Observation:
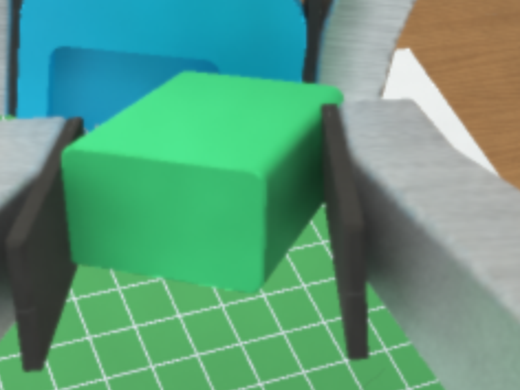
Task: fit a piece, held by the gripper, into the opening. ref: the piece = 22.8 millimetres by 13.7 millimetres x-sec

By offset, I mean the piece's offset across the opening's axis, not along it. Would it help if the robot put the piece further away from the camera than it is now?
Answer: Yes
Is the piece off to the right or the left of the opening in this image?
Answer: The right
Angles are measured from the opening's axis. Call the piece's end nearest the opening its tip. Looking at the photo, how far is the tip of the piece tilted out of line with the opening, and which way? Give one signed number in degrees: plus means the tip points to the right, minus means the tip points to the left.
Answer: 18°
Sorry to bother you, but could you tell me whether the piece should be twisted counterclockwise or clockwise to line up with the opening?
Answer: Clockwise
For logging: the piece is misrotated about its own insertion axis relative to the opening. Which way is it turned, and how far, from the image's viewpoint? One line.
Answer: counterclockwise 5 degrees
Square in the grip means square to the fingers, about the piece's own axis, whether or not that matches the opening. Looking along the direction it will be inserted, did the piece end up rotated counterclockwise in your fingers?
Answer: No
